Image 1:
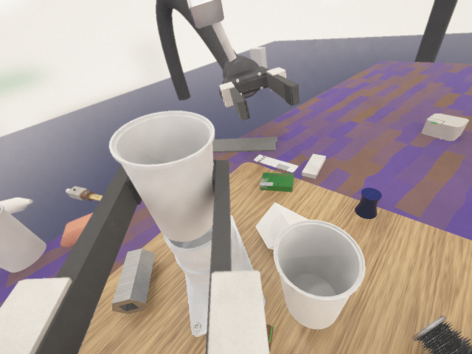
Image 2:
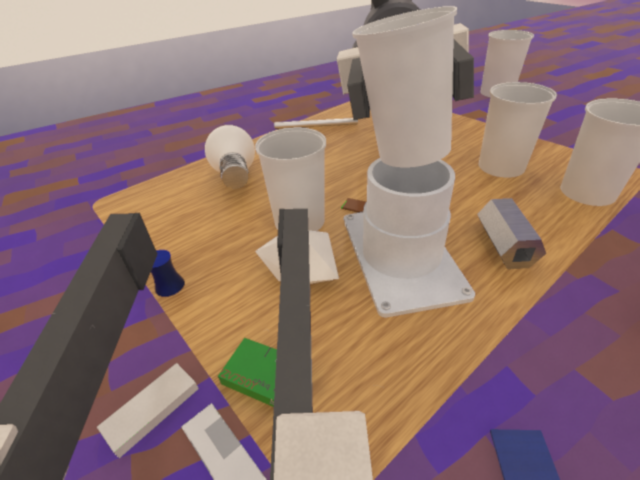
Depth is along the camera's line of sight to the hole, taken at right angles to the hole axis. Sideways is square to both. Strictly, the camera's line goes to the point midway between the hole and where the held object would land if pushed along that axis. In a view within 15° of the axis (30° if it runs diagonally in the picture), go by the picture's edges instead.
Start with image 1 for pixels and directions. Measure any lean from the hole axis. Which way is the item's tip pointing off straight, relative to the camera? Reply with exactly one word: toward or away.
away
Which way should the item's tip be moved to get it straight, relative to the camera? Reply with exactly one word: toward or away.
toward
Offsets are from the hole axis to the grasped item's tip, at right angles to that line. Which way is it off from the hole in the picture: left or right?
Left
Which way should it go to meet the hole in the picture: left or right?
Right
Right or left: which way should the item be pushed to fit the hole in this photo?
It should be pushed to the right.
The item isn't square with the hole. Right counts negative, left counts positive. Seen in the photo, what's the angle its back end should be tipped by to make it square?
7°
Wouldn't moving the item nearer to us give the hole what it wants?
No
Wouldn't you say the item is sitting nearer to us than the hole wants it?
Yes
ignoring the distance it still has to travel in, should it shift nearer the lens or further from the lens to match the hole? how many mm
further from the lens, 3.0 mm
